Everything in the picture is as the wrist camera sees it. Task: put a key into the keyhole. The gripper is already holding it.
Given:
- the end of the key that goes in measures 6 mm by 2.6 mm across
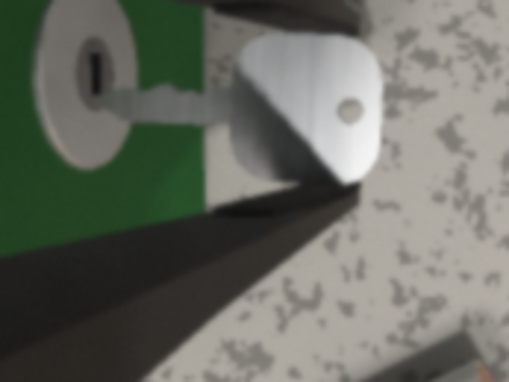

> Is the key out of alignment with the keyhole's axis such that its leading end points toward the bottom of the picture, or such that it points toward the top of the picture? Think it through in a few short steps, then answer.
Leading end at [105, 99]
30 mm back along its center line: [305, 108]
If it were straight, that would be at [303, 99]
The difference has a component of 9.9 px toward the bottom of the picture
At about 6.66 px/mm, that's 9.9 / 6.66 = 1.5 mm
Its tail end leans asin(1.5 / 30) = 3° that way, so its leading end points toward the top of the picture
So: Up

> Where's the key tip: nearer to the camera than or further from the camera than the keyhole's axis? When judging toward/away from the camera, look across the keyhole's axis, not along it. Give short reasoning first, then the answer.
Leading end at [105, 99], keyhole at [95, 74]
Gap along the axis ≈ 4.4 mm
Pushed straight in, it lands at [77, 100]
Its miss has a component of 18.5 px nearer to the camera
Scale that way ≈ 3.36 px/mm
Offset = 18.5 / 3.36 = 5.5 mm
So: Nearer

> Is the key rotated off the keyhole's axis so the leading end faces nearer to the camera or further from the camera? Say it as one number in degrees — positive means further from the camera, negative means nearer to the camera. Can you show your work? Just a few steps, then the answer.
If it were straight, the key would be seen about 63° from end-on
It's seen about 67° from end-on
Its tail end leans 67 - 63 = 4° further from the camera, so its leading end points nearer to the camera
So: -4

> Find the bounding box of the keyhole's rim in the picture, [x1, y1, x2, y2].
[90, 52, 100, 95]

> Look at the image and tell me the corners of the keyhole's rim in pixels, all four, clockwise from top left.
[90, 52], [100, 53], [100, 95], [90, 95]

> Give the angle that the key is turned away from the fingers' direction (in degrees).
103 degrees

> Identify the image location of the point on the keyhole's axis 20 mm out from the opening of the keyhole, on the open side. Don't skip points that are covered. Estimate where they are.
[220, 73]

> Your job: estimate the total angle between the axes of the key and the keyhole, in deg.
4 degrees
